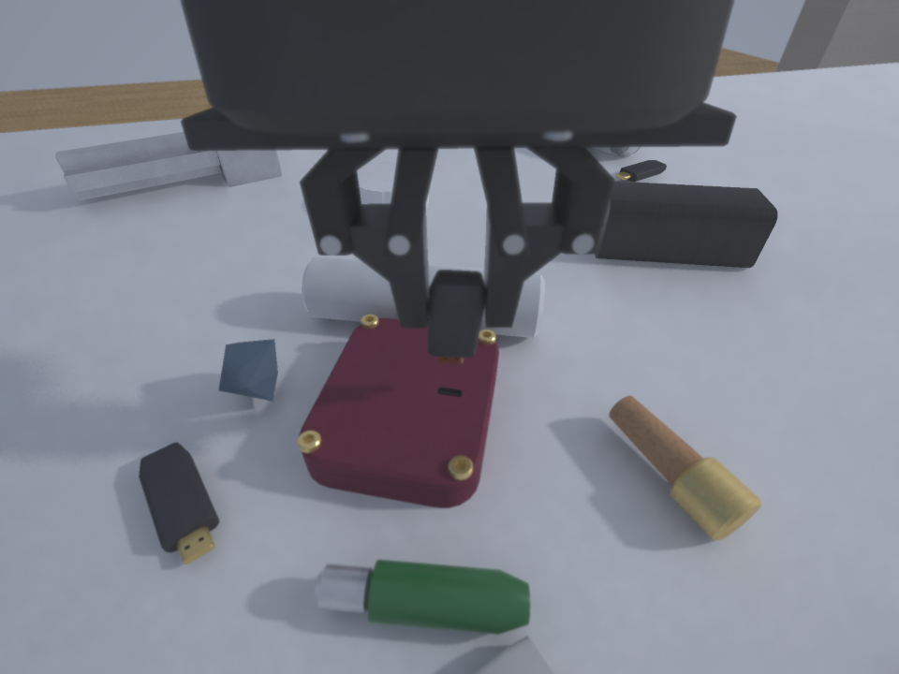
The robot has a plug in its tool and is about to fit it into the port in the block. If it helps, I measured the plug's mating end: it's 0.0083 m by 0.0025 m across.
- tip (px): (450, 360)
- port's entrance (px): (449, 391)
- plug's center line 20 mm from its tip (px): (454, 324)
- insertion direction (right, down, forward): [-0.01, 0.75, 0.66]
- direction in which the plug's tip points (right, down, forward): [-0.05, 0.54, 0.84]
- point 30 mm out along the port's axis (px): (450, 322)

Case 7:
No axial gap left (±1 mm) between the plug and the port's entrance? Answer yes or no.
no
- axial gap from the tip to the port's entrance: 13 mm
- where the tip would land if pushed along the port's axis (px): (449, 388)
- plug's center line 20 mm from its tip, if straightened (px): (451, 310)

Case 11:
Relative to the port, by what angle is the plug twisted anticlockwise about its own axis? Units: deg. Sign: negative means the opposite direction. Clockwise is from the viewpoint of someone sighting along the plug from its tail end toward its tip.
10

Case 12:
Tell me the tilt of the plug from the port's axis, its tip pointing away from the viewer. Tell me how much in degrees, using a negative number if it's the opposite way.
15

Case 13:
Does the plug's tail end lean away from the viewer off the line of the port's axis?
no

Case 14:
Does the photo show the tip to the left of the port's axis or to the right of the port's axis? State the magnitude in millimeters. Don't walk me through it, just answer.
0 mm

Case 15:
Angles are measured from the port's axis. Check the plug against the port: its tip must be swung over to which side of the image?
Right
